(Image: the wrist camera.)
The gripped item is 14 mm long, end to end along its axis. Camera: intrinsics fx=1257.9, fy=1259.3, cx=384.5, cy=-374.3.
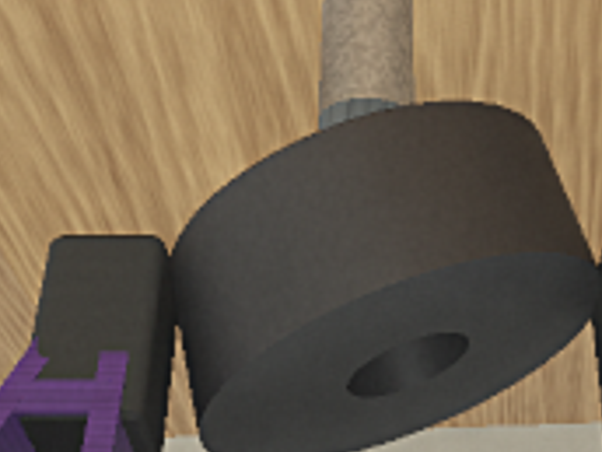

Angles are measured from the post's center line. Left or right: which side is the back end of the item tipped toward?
Right
